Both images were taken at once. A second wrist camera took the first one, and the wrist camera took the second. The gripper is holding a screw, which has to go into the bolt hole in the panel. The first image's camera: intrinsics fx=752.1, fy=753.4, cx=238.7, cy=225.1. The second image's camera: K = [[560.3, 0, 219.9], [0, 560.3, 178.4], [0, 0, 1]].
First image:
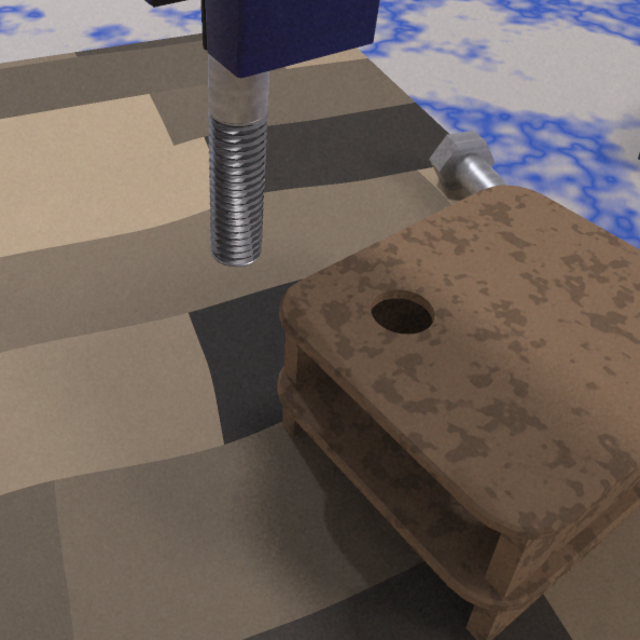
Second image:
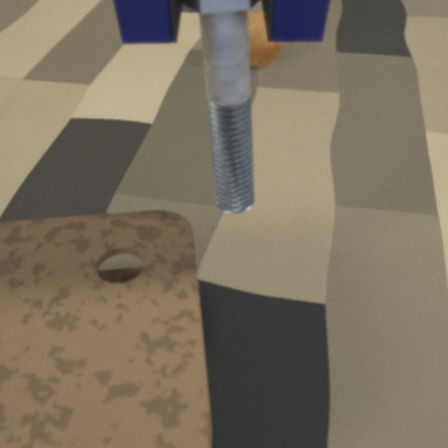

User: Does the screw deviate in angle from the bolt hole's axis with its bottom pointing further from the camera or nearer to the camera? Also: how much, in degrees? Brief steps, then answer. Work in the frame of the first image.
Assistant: Bottom at [235, 250]
20 mm back along its center line: [237, 140]
If it were straight, that would be at [233, 137]
The difference has a component of 3.0 px nearer to the camera
At about 3.97 px/mm, that's 3.0 / 3.97 = 0.8 mm
Its upper end leans asin(0.8 / 20) = 2° that way, so its bottom points further from the camera
Final answer: Further, 2°
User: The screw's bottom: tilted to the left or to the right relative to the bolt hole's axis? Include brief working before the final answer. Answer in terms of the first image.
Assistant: Bottom at [235, 250]
20 mm back along its center line: [237, 140]
If it were straight, that would be at [233, 137]
The difference has a component of 5.0 px to the right
At about 7.34 px/mm, that's 5.0 / 7.34 = 0.7 mm
Its upper end leans asin(0.7 / 20) = 2° that way, so its bottom points to the left
Final answer: Left
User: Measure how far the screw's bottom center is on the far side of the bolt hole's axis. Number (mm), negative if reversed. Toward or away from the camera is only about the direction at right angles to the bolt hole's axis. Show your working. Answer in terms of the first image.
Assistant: The first image: bottom at [235, 250], bolt hole at [402, 311]
The second image: bottom at [235, 202], bolt hole at [120, 264]
Let g be the gap along the axis, d the offset away from the first image's camera, and s the offset to the right in the first image
s ≈ -24.8 mm
In the first image it looks 4.4 mm out along the axis: 0.73 g + 0.68 d + 0.11 s = 4.4
In the second image it looks 7.8 mm out along the axis: 0.7 g - 0.56 d - 0.45 s = 7.8
Solving: g = 1.9 mm, d = 8.4 mm
Final answer: 8.4
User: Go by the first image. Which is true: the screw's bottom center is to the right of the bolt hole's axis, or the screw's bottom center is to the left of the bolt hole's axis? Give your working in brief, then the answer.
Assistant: Bottom at [235, 250], bolt hole at [402, 311]
Gap along the axis ≈ 1.9 mm
Pushed straight in, it lands at [236, 260]
Its miss has a component of 169.2 px to the left
Scale that way ≈ 6.82 px/mm
Offset = 169.2 / 6.82 = 24.8 mm
Final answer: Left
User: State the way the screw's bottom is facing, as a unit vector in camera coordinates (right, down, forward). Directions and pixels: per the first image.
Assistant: [-0.02, 0.76, 0.65]
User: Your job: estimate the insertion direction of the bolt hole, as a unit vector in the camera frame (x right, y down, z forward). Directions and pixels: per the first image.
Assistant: [0.01, 0.79, 0.61]
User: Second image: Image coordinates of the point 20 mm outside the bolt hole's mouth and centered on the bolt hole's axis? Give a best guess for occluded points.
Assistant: [105, 178]
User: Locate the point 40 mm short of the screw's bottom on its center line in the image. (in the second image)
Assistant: [223, 10]
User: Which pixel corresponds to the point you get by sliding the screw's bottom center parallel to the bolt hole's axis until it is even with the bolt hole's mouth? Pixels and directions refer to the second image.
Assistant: [235, 209]
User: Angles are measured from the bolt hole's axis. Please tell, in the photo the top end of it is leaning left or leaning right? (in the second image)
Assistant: left
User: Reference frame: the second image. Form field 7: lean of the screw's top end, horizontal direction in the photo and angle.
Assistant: Left, 3°
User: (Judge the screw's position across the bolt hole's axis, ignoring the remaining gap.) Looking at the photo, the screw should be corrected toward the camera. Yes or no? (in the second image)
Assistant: Yes
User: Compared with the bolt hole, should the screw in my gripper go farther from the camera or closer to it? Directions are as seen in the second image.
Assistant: It should go closer to the camera.
